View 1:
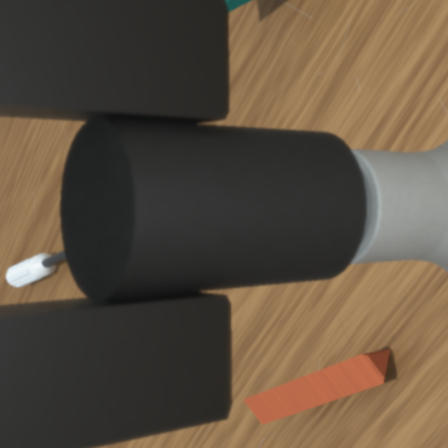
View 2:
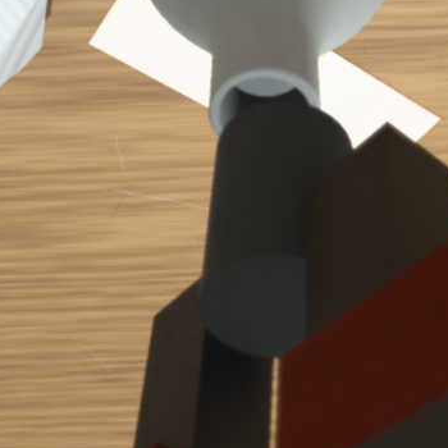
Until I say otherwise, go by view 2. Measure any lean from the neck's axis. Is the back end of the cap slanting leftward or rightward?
It slants leftward.

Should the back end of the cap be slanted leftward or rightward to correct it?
It should be slanted rightward.

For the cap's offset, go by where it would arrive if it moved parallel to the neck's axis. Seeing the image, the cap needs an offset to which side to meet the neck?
The left

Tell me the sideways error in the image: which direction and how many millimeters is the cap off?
Right, 3 mm

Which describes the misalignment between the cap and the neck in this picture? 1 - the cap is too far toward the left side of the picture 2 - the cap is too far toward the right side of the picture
2

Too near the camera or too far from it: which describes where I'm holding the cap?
Too far from it.

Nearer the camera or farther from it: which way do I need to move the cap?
Nearer the camera.

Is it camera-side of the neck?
No.
